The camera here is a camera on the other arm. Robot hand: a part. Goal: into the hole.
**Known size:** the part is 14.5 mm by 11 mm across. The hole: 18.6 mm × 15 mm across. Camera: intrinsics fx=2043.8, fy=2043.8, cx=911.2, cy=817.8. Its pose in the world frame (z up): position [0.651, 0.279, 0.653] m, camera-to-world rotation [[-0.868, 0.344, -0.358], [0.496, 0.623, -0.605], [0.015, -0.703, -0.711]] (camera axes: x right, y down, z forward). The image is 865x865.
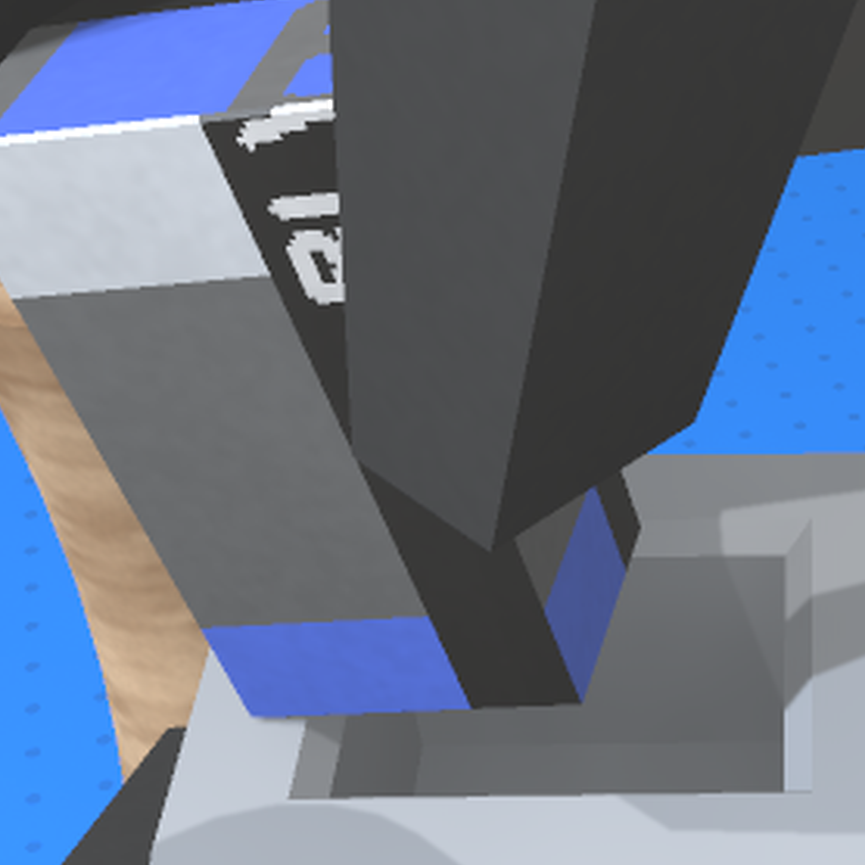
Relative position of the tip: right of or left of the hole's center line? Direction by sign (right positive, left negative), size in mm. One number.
-4.6

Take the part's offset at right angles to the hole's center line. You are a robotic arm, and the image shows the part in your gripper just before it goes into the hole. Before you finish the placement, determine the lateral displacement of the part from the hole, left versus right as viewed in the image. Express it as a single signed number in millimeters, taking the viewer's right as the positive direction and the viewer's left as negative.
-4.6 mm

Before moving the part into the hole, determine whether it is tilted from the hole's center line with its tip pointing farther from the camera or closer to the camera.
Closer

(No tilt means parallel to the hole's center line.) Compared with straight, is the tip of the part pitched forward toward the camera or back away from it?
The tip is pitched forward toward the camera.

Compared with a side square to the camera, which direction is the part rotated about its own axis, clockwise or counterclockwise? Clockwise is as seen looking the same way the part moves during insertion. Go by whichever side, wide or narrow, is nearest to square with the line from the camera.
Clockwise

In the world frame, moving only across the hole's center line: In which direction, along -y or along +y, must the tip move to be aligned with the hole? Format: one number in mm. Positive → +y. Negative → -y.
+2.1

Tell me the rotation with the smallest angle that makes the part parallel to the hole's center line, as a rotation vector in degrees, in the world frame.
[-6, -9, 0]

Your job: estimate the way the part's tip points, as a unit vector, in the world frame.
[-0.18, 0.08, -0.98]

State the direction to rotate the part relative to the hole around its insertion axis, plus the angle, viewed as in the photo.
counterclockwise, 9°

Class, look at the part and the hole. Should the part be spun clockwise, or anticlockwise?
anticlockwise

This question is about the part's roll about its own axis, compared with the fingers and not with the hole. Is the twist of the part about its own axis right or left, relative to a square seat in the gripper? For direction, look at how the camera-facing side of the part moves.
Right

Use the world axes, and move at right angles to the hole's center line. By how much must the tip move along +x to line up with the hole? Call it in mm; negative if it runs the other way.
-4.2

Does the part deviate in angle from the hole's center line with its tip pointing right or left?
Right

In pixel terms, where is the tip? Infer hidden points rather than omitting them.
[452, 623]

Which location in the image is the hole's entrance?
[568, 648]

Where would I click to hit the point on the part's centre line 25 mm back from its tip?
[202, 71]

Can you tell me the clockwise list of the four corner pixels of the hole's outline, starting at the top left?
[375, 538], [784, 534], [782, 771], [323, 777]

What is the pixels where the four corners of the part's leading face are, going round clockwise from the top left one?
[336, 548], [642, 530], [583, 707], [253, 721]

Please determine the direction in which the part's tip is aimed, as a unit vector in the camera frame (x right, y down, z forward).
[0.18, 0.68, 0.72]

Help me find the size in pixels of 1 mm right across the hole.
23.5

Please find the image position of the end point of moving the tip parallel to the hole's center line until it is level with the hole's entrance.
[457, 651]

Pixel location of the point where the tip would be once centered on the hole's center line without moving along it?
[564, 621]
